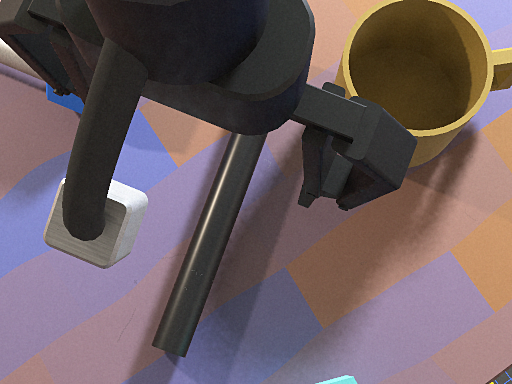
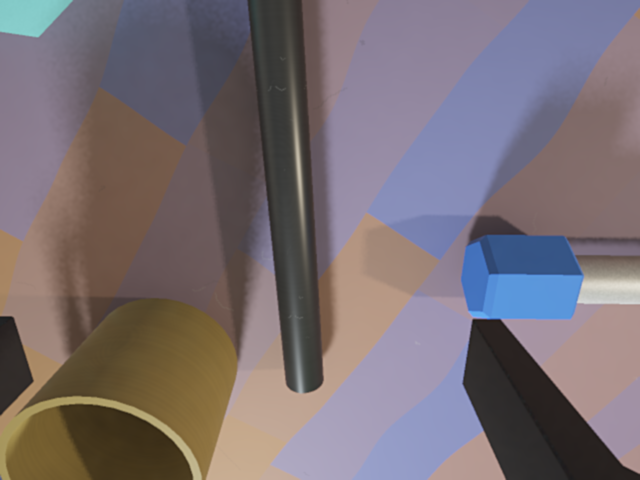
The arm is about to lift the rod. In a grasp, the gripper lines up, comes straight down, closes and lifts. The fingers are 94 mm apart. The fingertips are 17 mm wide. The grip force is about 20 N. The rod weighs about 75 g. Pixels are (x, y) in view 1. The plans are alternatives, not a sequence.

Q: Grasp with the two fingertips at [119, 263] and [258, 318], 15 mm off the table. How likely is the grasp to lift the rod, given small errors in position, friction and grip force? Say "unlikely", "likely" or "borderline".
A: borderline

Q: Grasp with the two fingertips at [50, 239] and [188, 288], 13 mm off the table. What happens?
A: A finger hits the rod on the way in.

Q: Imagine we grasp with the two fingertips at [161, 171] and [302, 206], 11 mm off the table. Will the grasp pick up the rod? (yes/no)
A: yes

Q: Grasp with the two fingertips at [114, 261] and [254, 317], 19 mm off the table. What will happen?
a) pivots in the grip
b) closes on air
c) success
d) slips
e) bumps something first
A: d

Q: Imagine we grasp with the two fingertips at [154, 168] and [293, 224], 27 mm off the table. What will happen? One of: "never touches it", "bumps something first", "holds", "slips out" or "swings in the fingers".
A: never touches it

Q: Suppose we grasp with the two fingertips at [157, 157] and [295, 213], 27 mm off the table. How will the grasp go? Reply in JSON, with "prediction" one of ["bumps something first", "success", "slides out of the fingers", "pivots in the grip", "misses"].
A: {"prediction": "misses"}

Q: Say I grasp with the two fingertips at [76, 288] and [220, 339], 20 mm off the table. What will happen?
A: A finger catches its edge, and pushes it aside.

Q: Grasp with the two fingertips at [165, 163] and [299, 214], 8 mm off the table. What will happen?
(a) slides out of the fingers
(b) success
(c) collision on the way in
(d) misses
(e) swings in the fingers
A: b

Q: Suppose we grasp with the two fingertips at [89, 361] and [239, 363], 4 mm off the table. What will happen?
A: A finger catches its edge, and pushes it aside.
